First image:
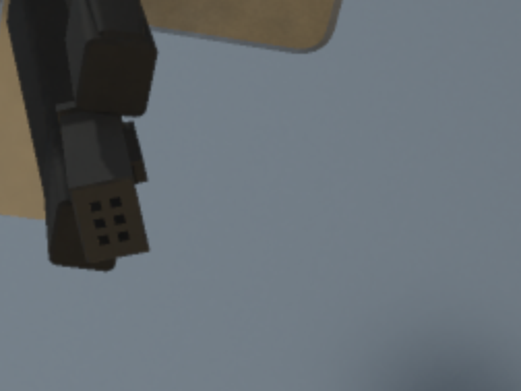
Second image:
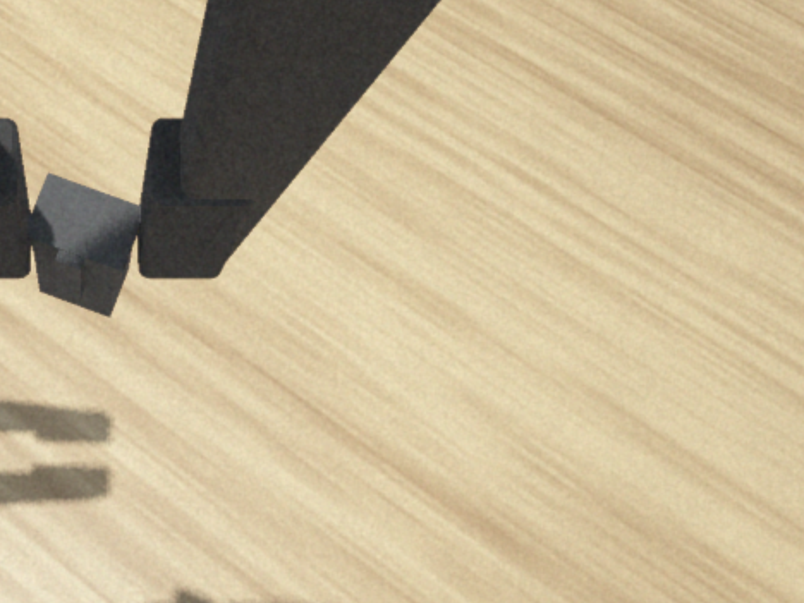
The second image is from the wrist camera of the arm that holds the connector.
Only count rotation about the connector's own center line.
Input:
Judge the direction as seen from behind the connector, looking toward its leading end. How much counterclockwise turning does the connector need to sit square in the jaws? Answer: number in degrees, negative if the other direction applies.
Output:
21
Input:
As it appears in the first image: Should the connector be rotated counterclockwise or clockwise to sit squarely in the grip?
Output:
Clockwise
